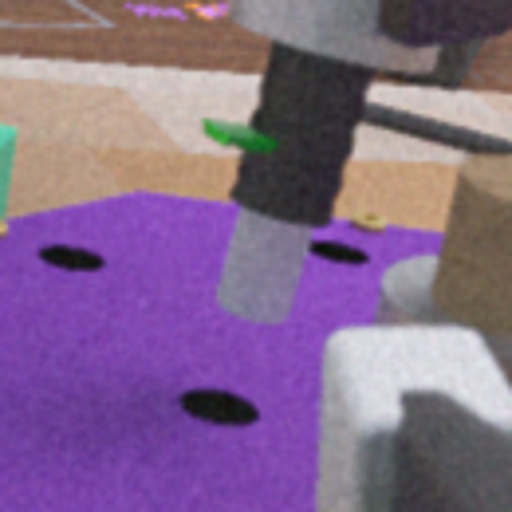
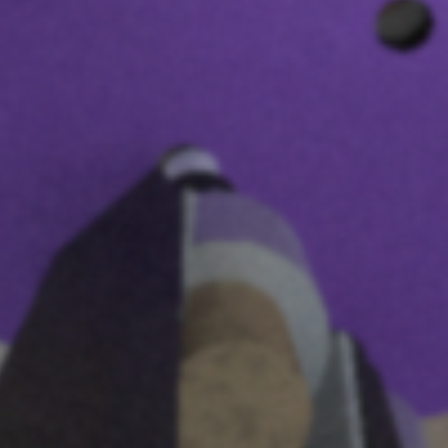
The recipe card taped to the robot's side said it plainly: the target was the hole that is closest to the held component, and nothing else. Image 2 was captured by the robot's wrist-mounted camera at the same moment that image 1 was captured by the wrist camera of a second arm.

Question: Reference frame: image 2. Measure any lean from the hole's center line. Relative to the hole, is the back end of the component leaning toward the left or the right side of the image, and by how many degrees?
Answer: Toward the right side, 4 degrees

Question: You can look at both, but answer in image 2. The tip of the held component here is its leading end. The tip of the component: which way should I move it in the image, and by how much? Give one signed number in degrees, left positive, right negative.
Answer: -4°

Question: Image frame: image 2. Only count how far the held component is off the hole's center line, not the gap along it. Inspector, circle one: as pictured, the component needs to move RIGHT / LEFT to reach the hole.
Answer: Left

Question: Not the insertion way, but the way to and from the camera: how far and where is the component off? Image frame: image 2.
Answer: 5 mm too close to the camera

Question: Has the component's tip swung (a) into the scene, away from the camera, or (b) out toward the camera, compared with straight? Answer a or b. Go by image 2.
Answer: a

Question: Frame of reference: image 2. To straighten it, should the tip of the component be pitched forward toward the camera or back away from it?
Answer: The tip should be pitched forward toward the camera.

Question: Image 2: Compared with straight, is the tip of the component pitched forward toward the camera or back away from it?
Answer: The tip is pitched back away from the camera.
